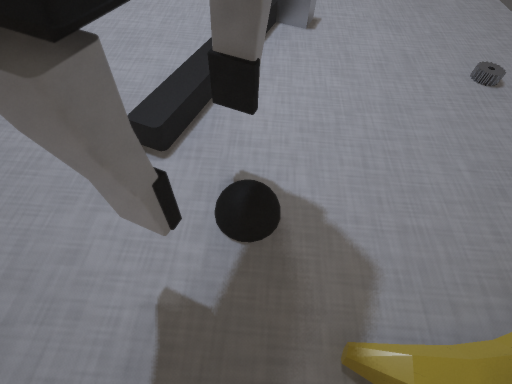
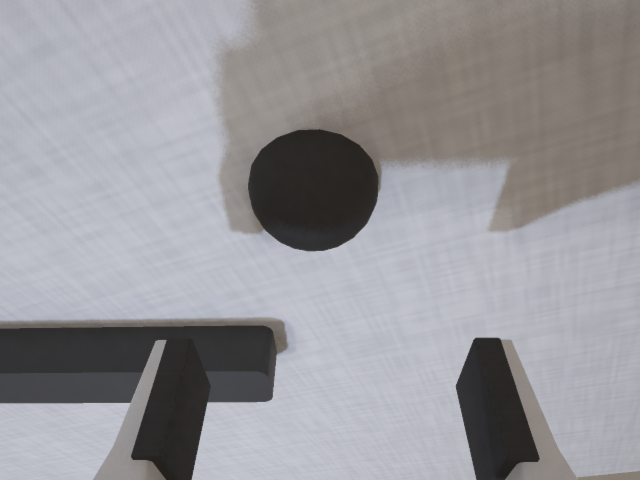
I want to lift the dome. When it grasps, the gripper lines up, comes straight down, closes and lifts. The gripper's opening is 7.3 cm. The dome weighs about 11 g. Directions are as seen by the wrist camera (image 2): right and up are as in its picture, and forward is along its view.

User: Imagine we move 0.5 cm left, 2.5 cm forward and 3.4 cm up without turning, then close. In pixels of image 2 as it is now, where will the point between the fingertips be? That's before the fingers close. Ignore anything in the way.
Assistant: [314, 241]

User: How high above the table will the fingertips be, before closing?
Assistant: 0.8 cm

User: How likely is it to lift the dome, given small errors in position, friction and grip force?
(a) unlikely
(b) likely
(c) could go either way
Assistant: c

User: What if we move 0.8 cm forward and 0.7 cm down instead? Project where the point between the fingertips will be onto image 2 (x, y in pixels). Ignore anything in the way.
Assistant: [331, 378]

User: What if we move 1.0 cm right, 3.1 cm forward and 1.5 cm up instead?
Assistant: [357, 295]

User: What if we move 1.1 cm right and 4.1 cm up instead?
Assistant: [372, 217]

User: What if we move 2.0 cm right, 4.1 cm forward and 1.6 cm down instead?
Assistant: [383, 374]

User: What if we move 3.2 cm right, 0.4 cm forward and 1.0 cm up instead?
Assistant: [441, 324]

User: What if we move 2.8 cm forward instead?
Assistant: [329, 340]
